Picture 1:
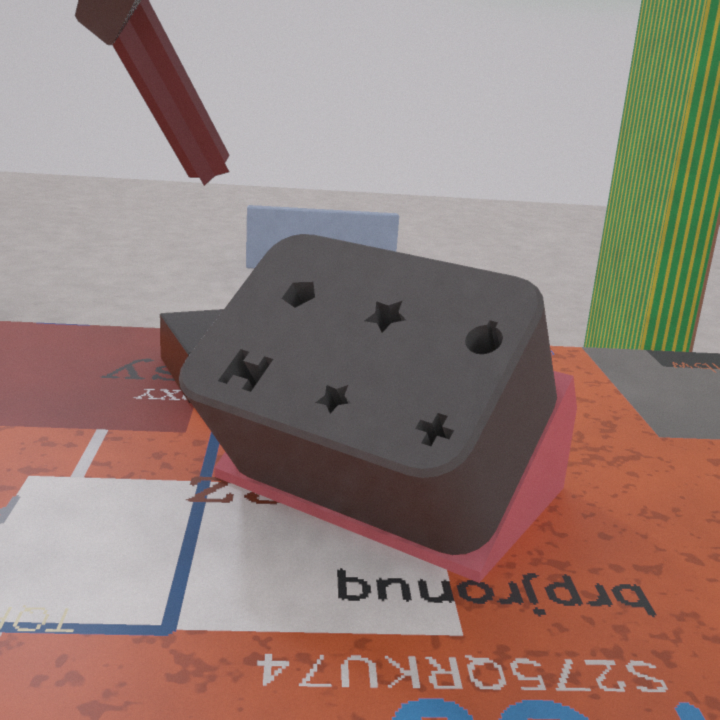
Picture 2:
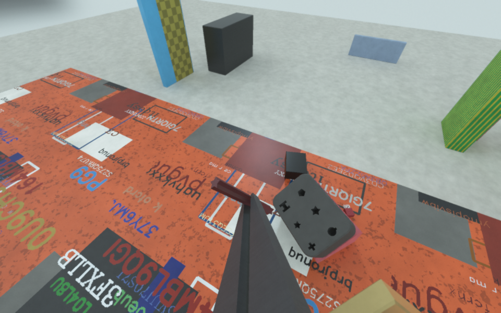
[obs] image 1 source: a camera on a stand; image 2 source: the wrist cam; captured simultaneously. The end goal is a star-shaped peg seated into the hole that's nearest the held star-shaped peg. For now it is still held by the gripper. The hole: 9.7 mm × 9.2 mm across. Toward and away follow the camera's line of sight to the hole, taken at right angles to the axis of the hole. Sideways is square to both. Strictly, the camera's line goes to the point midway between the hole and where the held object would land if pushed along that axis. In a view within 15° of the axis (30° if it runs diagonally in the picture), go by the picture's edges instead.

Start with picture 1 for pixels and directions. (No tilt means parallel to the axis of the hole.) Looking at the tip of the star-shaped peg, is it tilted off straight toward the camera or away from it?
Toward
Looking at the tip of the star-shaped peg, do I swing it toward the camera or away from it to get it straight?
Away
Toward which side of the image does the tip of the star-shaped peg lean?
Right
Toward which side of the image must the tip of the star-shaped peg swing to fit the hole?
Left
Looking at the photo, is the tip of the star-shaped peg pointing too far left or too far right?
It's pointing too far right.
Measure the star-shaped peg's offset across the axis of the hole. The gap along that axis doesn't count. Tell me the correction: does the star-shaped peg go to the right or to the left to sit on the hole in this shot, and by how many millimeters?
To the right, 2.3 millimeters
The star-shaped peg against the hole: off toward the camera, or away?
away
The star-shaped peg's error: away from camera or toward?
Away from the camera.
